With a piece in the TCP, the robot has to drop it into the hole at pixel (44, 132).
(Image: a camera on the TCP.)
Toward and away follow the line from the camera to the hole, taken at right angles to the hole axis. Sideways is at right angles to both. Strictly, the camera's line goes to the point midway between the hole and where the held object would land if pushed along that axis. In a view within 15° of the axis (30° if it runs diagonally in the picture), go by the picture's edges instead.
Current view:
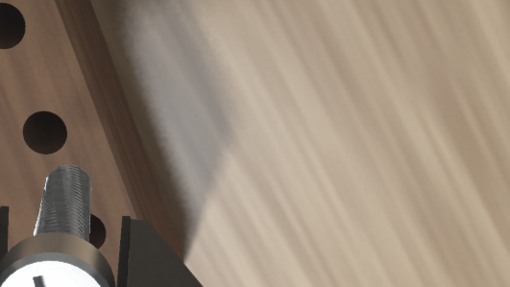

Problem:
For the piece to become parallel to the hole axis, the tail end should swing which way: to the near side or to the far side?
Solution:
far side
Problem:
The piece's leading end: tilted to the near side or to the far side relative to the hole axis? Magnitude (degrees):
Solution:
4 degrees to the far side
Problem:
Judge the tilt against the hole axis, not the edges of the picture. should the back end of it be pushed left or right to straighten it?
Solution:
left
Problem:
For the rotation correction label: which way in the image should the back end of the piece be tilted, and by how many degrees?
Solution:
Left, 4°
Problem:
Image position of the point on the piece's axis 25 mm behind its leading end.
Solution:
(63, 224)
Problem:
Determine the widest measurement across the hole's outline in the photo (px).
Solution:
45
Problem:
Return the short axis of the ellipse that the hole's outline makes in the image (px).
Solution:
43
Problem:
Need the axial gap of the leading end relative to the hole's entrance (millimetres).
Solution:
28.8
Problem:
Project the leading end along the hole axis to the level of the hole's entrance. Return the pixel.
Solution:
(84, 146)
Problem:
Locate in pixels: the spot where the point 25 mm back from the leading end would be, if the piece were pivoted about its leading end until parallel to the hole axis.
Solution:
(51, 228)
